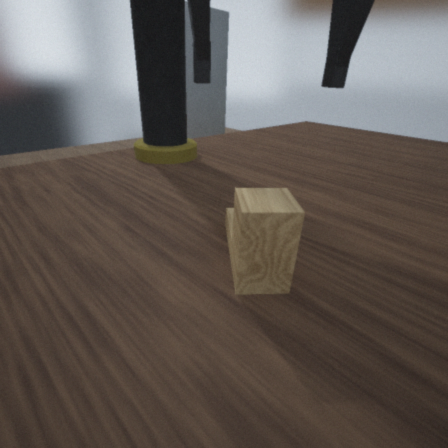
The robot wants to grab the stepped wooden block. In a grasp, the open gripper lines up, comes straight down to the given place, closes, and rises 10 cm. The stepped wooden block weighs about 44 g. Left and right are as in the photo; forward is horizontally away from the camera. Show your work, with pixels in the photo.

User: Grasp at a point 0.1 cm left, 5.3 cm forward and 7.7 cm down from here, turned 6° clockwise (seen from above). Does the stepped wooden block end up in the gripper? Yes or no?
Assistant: Open fingertips: (210, 190) and (283, 191)
Their height above the table: 2.7 cm
Way in: clear.
Between the pads: nothing. They close 5.1 cm to the side of it.
Answer: No
